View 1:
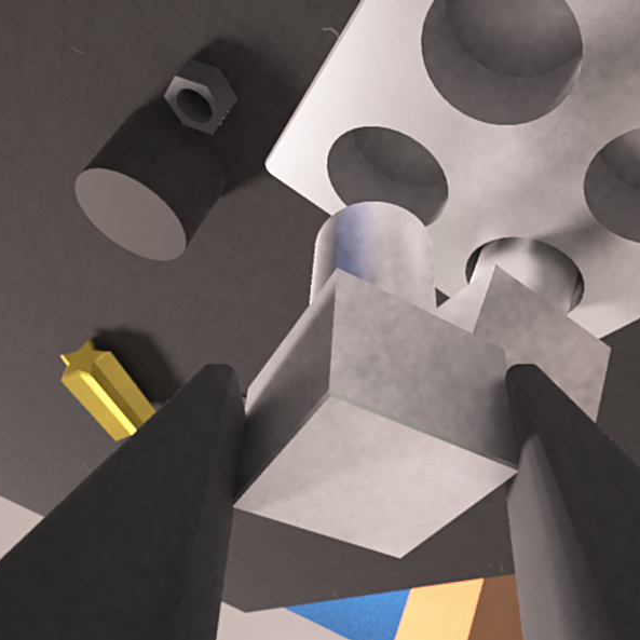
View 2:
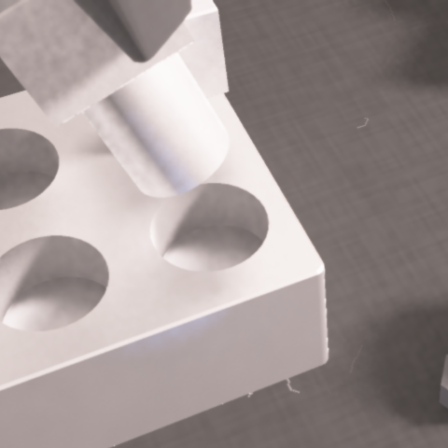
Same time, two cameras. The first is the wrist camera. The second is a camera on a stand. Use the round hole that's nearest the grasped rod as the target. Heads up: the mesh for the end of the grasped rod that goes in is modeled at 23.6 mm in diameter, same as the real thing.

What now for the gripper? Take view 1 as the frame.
Swing the grasped rod's rear end 15 deg to the left and 16 deg further from the camera, pivoting on its tip. Shift the grasped rod 3.9 mm to the left and 2.2 mm further from the camera. Then push it straight in.
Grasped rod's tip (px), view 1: (373, 251)
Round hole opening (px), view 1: (386, 182)
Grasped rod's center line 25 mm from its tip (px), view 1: (372, 337)
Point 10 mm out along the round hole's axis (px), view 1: (371, 212)
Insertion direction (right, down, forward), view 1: [0.33, -0.80, 0.50]
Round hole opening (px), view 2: (209, 226)
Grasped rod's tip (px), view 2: (182, 158)
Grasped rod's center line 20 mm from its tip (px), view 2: (136, 92)
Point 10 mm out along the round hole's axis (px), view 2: (205, 197)
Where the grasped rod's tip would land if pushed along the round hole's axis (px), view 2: (193, 220)
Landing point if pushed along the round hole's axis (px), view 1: (405, 183)
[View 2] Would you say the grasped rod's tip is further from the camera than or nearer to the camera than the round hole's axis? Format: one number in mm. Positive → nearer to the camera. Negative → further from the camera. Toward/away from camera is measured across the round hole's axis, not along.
-2.6
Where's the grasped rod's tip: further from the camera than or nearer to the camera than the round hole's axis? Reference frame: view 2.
Further
